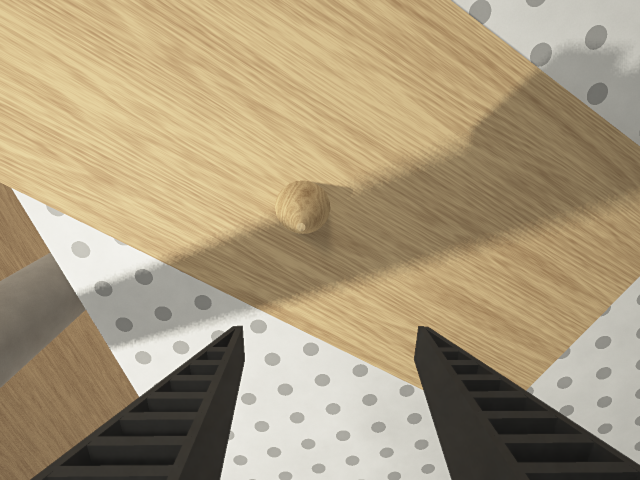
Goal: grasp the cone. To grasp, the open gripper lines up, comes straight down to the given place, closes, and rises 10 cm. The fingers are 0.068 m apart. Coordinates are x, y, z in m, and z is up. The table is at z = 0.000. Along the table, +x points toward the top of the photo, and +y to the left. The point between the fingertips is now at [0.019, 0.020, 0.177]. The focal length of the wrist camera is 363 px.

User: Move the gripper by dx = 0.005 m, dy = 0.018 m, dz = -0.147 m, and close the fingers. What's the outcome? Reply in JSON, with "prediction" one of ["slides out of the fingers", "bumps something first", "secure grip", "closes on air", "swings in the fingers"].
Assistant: {"prediction": "secure grip"}

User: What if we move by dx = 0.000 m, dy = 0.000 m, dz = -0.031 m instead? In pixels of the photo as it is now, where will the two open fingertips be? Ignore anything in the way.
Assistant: [255, 301] and [398, 302]

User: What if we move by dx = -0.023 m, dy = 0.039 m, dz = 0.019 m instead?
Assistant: [132, 430] and [319, 429]

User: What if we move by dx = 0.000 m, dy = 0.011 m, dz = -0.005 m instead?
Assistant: [218, 335] and [384, 335]

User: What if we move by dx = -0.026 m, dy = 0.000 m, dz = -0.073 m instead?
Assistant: [268, 303] and [379, 304]
